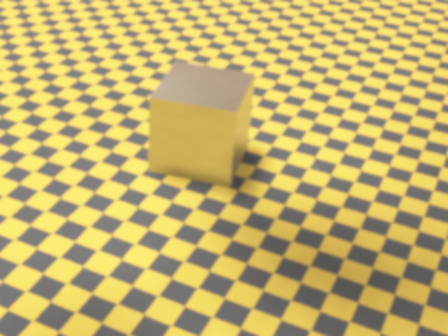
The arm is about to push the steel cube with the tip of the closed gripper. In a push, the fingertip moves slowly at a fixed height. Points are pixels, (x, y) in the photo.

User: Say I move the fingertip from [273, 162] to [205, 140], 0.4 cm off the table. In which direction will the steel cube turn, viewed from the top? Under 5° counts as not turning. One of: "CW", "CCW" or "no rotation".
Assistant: CCW

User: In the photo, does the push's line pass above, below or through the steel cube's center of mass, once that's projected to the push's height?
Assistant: Above it

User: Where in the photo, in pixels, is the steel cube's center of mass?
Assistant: [201, 122]

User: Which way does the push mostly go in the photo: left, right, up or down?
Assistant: left
